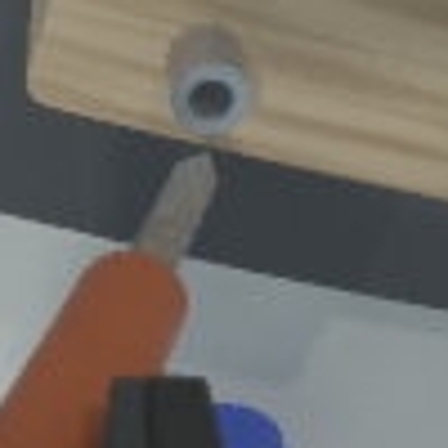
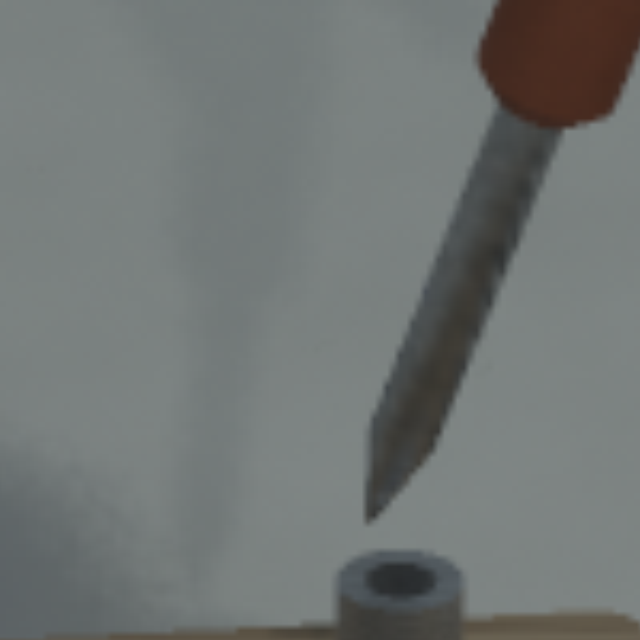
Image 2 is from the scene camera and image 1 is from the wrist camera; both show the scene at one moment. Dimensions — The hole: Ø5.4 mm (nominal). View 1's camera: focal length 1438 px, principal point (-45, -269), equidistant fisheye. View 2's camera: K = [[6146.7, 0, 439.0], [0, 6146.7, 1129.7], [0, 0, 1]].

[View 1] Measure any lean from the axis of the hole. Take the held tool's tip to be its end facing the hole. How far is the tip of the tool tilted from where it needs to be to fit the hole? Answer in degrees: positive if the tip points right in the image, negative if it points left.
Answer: +12.5°
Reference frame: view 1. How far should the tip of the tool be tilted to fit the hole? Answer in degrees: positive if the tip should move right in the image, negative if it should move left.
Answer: -12.5°
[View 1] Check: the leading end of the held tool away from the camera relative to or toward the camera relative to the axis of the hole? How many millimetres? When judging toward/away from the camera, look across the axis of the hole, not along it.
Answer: away, 7 mm
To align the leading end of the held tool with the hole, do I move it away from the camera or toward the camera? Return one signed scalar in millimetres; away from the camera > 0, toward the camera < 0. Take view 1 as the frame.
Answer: -7
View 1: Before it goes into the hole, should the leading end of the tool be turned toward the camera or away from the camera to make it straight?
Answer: toward
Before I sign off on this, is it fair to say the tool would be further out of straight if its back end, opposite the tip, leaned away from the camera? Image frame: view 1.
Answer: No
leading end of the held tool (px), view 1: (205, 156)
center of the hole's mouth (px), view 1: (211, 99)
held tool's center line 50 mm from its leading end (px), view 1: (100, 361)
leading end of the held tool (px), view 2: (368, 520)
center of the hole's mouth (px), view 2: (400, 580)
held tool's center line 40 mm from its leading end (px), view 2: (554, 58)
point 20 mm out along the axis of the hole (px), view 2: (405, 330)
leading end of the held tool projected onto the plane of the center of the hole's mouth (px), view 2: (368, 539)
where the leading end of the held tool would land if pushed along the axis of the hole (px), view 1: (204, 148)
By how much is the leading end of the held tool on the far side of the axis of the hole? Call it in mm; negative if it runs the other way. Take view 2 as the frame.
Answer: 6
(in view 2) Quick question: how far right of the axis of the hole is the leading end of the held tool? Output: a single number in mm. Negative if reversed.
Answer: -2
